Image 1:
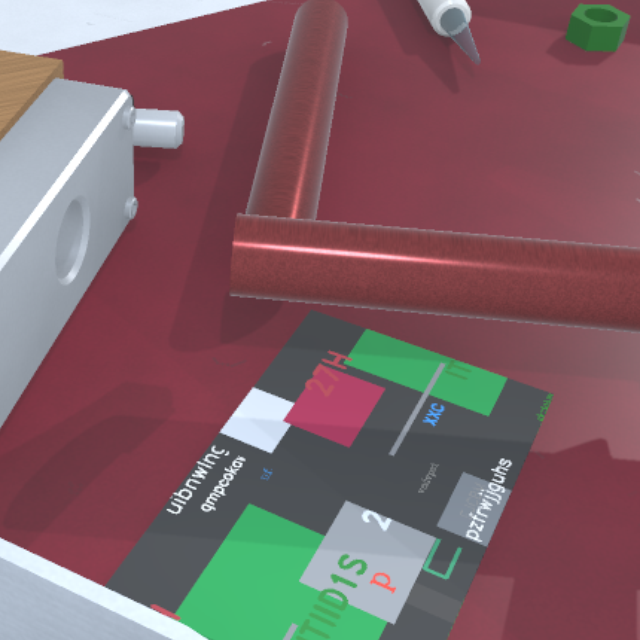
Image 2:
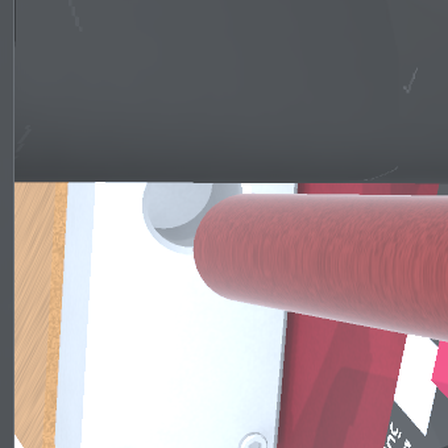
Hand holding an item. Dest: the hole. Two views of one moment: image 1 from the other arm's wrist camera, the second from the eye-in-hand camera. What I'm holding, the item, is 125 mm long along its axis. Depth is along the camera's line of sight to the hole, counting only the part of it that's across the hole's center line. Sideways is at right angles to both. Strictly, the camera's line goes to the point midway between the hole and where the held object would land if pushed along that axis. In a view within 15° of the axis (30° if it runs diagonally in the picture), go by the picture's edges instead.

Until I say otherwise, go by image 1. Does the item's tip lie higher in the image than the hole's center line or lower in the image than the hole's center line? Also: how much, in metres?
0.004 m higher

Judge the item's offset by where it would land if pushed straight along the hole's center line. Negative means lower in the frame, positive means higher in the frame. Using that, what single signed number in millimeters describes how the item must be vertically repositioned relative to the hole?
-4 mm

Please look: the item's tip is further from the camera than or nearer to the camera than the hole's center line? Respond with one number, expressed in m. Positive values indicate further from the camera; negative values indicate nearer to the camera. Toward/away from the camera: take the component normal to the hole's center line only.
-0.003

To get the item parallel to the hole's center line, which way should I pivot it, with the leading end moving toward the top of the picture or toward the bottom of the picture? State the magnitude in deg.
6° up

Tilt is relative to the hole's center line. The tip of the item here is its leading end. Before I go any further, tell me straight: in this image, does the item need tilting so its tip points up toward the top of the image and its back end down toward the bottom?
Yes

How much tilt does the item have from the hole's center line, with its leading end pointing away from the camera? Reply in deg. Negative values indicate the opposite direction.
-9

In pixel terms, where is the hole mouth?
(73, 240)

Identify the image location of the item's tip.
(233, 254)

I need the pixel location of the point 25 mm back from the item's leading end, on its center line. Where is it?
(359, 265)

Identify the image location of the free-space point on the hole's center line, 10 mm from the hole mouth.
(118, 249)

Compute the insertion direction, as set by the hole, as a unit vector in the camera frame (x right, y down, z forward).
[-0.95, -0.20, 0.23]

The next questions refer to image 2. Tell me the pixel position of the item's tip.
(247, 247)

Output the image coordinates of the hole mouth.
(198, 201)

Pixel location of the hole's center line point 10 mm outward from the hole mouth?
(219, 213)

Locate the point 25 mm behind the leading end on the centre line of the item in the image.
(320, 255)

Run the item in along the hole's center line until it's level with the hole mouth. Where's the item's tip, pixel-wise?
(172, 202)

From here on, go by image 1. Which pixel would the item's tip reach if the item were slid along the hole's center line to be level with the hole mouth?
(72, 222)
